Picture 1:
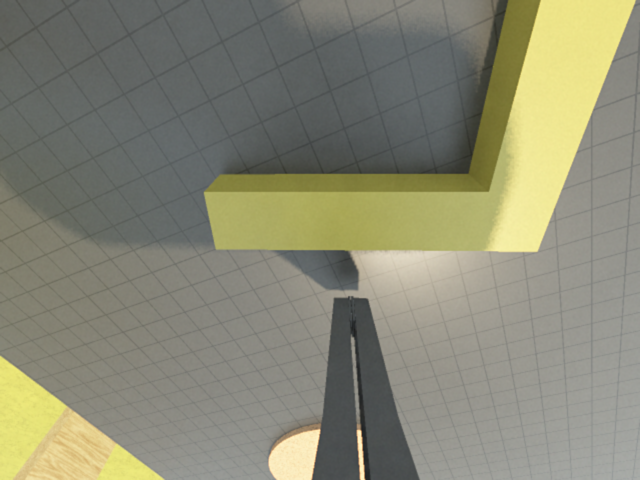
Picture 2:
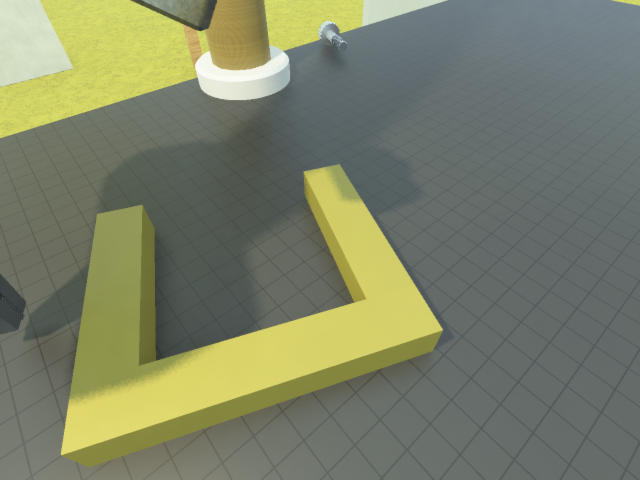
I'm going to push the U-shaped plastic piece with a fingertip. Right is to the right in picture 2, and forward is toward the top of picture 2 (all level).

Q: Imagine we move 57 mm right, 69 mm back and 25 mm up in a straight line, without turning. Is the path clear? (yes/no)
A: yes
